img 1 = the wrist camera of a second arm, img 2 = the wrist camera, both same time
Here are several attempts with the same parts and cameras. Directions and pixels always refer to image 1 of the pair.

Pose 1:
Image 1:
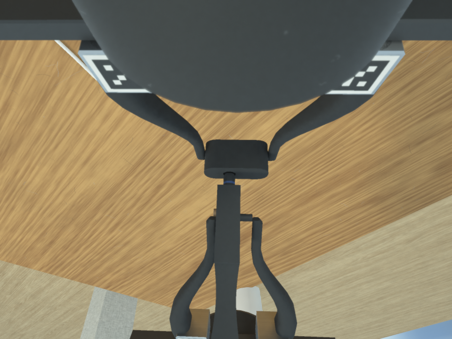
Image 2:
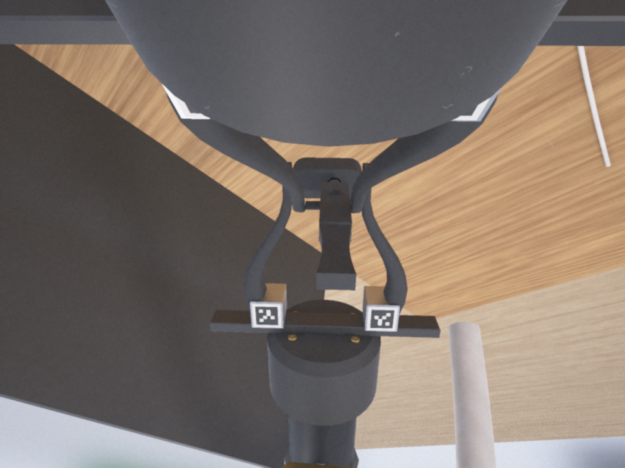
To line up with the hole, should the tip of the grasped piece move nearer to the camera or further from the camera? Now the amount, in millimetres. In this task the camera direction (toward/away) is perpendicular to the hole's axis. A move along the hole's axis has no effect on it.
0.0 mm
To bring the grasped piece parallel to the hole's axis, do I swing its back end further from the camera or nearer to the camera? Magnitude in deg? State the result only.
0°
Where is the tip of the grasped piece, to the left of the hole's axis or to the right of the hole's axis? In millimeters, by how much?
0.0 mm
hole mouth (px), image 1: (229, 174)
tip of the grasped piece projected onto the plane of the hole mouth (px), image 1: (229, 174)
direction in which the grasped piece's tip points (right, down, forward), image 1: [0.03, -0.92, 0.40]

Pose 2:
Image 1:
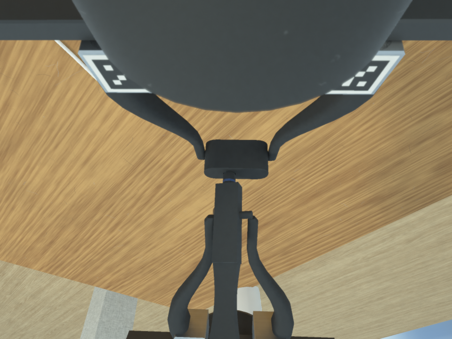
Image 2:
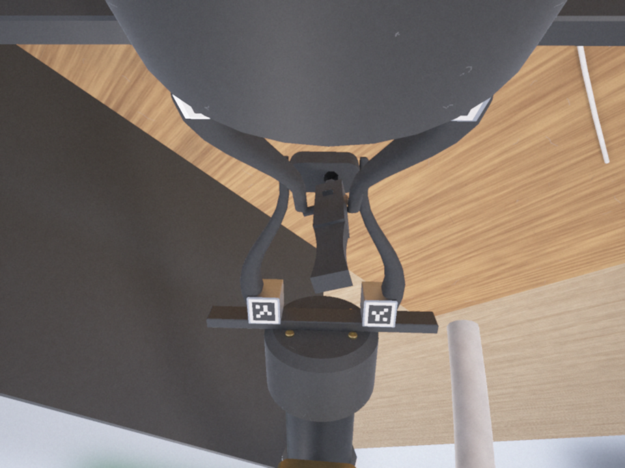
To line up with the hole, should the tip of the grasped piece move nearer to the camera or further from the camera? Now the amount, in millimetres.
further, 2.9 mm
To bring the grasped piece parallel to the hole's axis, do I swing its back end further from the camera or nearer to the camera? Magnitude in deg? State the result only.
0°
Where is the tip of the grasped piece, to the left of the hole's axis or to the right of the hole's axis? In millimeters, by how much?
0.0 mm
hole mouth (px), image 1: (229, 174)
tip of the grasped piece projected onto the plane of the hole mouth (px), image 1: (229, 171)
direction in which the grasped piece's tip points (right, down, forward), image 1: [0.03, -0.92, 0.40]

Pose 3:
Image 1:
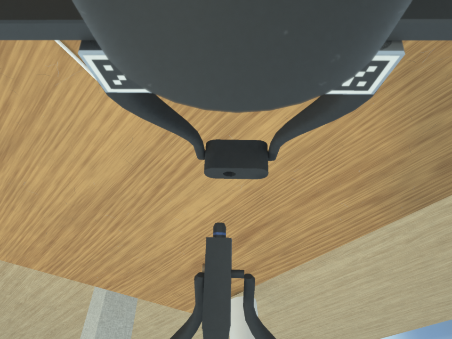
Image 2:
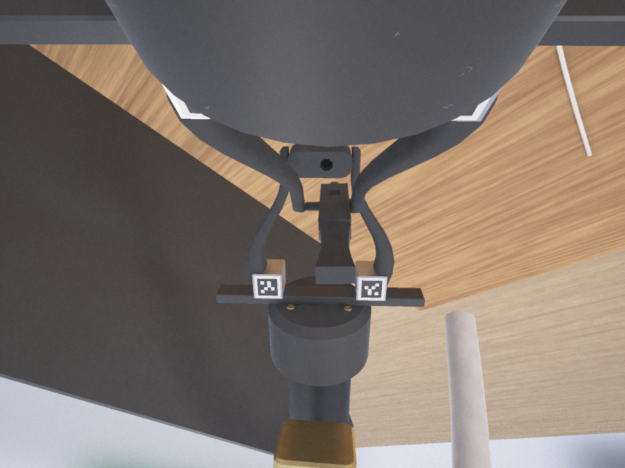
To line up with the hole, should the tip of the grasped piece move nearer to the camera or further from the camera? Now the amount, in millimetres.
further, 0.8 mm
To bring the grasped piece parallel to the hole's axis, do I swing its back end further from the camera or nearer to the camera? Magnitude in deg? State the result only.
nearer, 2°
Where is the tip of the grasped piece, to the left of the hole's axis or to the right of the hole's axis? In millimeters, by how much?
left, 3.9 mm
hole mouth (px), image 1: (229, 174)
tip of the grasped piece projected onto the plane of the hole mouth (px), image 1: (221, 173)
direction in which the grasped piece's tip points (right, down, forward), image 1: [0.02, -0.93, 0.36]

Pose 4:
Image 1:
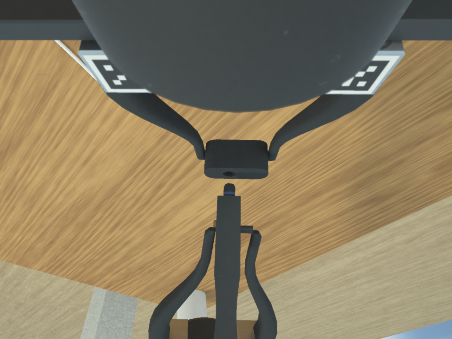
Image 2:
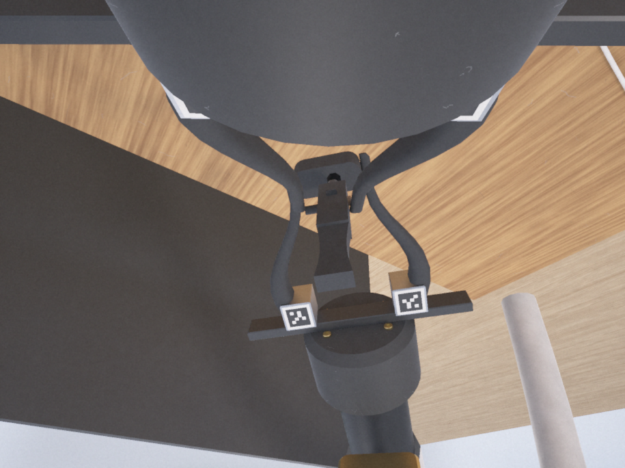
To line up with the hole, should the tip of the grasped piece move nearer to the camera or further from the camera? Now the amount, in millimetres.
0.0 mm
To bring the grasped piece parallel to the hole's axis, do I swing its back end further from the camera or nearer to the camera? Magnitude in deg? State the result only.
0°
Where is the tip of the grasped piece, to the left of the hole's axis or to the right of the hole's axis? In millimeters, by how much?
right, 0.2 mm
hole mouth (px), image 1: (229, 174)
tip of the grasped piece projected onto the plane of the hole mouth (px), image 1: (229, 174)
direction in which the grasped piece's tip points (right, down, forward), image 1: [0.03, -0.92, 0.40]
